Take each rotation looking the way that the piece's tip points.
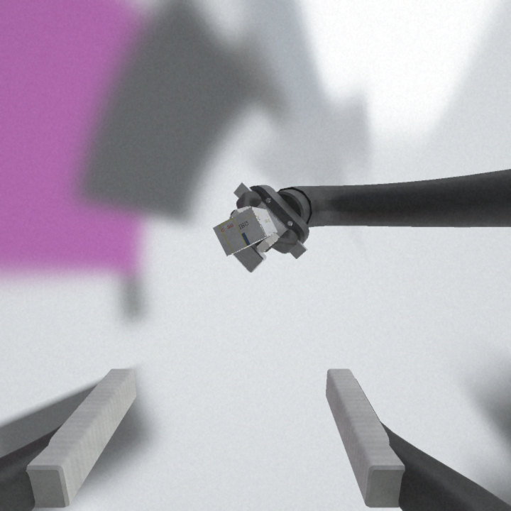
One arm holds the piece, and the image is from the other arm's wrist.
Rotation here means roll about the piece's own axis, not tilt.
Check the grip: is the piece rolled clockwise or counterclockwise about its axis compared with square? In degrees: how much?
Counterclockwise, 17°
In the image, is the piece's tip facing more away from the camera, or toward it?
Toward
